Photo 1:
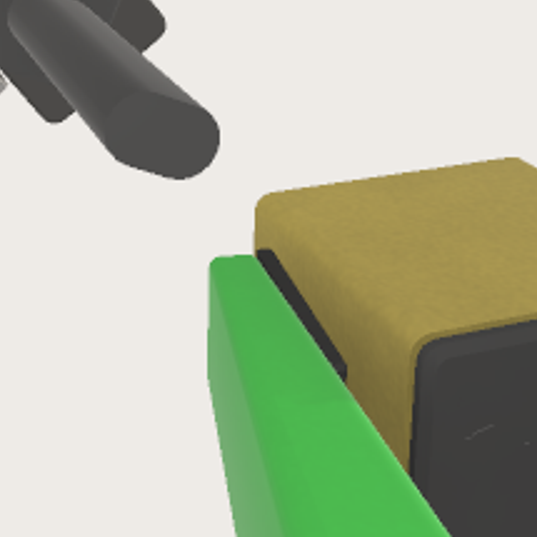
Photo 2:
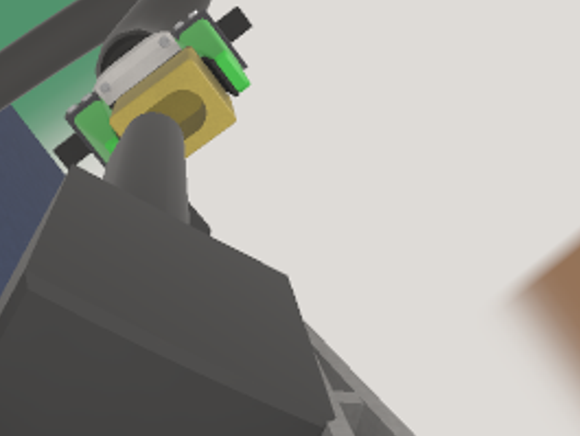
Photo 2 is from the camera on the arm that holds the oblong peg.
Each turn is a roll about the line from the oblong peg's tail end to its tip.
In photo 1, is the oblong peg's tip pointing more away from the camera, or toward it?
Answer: toward
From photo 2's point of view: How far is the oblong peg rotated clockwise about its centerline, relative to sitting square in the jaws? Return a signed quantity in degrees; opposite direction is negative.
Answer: 21
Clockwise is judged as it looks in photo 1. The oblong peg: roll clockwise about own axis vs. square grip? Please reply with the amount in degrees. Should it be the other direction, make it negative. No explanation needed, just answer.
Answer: -21
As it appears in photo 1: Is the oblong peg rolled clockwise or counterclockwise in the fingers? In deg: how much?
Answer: counterclockwise, 21 degrees
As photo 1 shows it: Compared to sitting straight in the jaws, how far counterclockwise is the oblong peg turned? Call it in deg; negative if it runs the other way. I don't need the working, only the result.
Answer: 21
